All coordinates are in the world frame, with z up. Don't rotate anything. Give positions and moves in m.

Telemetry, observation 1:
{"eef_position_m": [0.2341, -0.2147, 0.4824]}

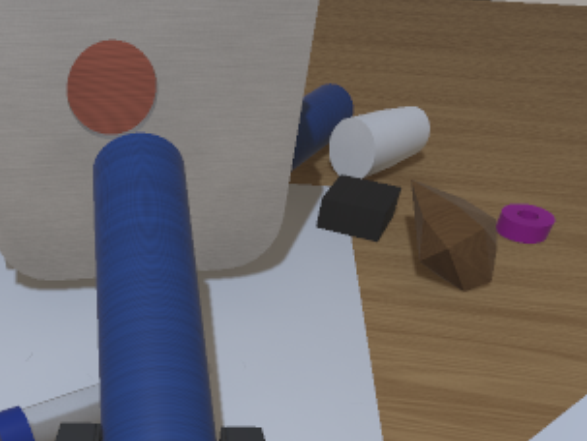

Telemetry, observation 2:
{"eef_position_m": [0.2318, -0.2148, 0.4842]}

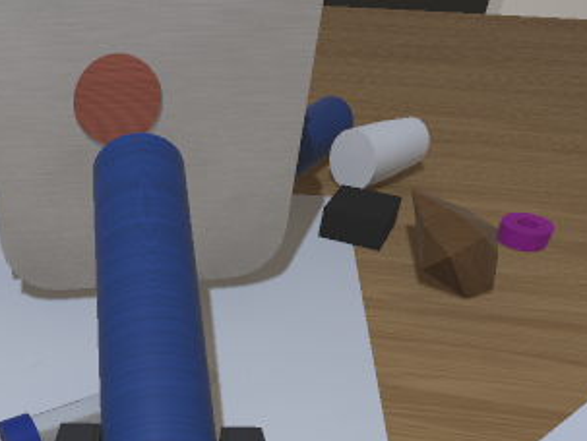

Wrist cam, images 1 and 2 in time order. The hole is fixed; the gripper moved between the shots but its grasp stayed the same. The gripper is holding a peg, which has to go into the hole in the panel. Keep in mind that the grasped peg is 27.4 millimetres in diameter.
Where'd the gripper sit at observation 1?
[0.2341, -0.2147, 0.4824]
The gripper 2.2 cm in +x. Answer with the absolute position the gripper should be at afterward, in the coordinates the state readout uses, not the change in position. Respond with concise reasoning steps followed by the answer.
Now at [0.2318, -0.2148, 0.4842]
Move by [0.0220, 0.0000, 0.0000]
x: 0.2318 + 0.0220 = 0.2538
y: -0.2148 + 0.0000 = -0.2148
z: 0.4842 + 0.0000 = 0.4842
So: [0.2538, -0.2148, 0.4842]
